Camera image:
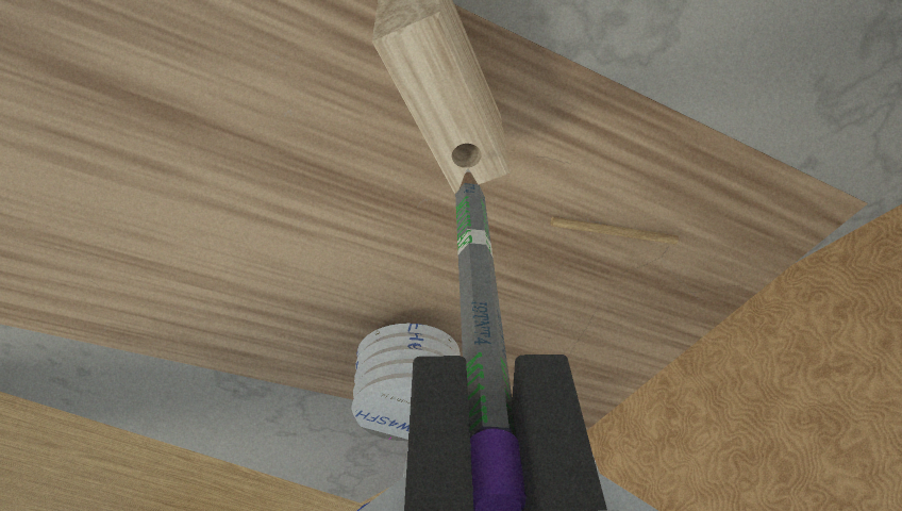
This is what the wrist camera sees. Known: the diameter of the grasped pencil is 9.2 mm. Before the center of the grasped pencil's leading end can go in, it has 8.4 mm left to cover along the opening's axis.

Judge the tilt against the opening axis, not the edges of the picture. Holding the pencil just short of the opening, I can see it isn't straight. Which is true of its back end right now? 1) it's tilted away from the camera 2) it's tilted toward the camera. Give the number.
2

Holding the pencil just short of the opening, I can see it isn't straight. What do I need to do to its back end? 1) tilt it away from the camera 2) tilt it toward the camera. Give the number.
1

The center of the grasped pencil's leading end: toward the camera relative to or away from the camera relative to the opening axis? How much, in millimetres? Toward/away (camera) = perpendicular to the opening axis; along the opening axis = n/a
Toward, 0.3 mm

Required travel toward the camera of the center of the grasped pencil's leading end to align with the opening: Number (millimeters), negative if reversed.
-0.3
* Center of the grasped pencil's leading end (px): (467, 169)
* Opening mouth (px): (466, 155)
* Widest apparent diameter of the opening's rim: 30 px
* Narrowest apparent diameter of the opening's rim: 24 px
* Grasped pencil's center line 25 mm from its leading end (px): (470, 204)
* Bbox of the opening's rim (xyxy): [451, 143, 481, 167]
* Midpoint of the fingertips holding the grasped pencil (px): (488, 400)
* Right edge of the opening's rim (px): (481, 154)
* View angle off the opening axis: 35°
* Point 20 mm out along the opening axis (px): (469, 191)
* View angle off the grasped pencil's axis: 25°
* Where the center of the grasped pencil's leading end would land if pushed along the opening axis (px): (466, 155)
